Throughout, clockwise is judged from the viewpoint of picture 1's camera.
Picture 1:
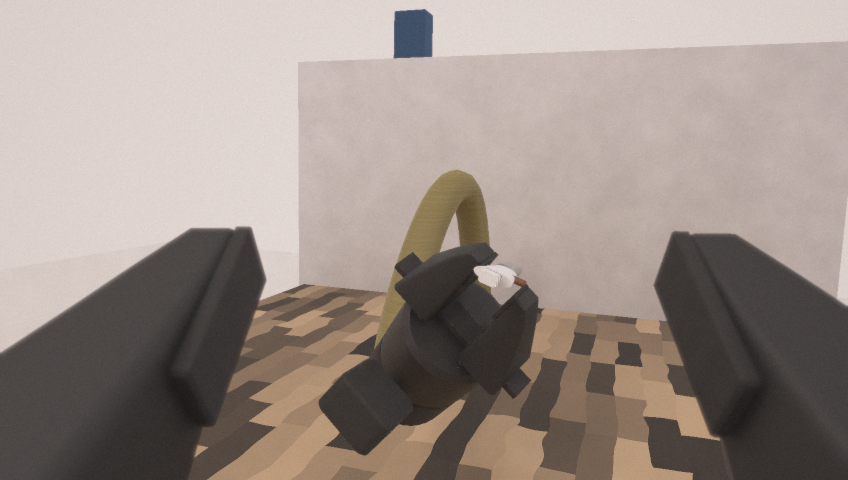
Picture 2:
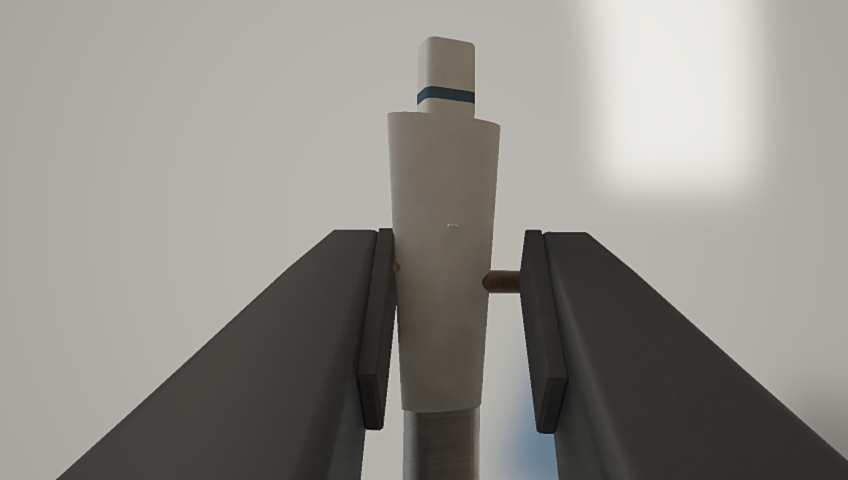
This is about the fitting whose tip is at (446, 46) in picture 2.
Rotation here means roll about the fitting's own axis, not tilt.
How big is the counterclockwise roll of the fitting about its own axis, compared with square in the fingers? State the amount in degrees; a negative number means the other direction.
23
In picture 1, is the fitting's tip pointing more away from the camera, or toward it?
Toward
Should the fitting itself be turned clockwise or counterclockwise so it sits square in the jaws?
Clockwise
